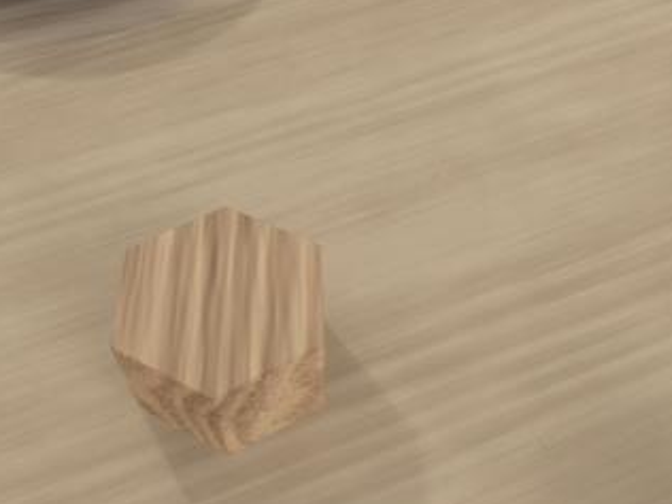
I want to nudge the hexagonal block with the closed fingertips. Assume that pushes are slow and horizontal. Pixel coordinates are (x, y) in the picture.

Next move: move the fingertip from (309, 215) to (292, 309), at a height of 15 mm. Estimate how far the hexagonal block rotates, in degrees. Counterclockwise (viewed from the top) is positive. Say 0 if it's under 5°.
-20
